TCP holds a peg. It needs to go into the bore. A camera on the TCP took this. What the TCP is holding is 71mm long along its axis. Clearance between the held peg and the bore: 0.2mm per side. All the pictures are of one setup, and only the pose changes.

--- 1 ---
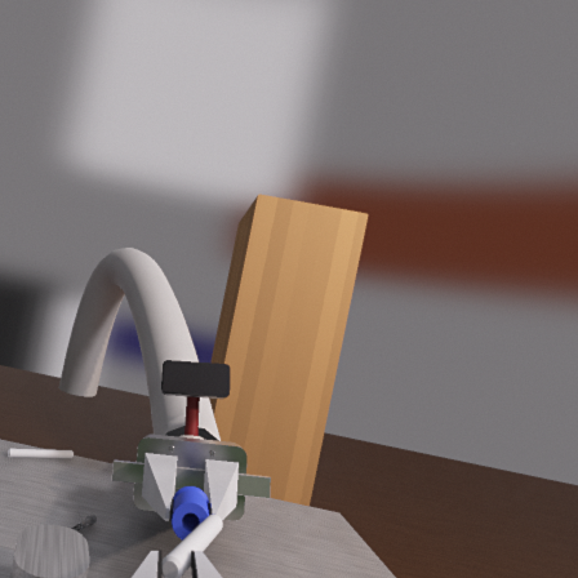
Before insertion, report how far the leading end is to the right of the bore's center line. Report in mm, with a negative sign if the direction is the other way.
+12.4
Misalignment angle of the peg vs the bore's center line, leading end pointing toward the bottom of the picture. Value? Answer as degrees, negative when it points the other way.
0
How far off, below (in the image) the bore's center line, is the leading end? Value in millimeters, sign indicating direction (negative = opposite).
-0.3

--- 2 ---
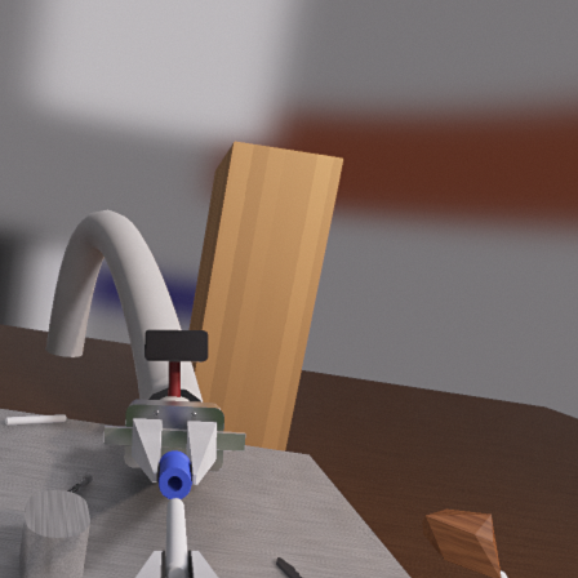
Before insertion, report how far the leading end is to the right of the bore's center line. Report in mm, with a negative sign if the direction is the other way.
0.0
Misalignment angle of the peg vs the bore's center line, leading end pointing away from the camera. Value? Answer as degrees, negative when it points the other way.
0
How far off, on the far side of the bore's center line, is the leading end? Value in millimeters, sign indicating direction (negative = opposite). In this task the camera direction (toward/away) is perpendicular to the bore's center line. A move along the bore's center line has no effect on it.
0.0
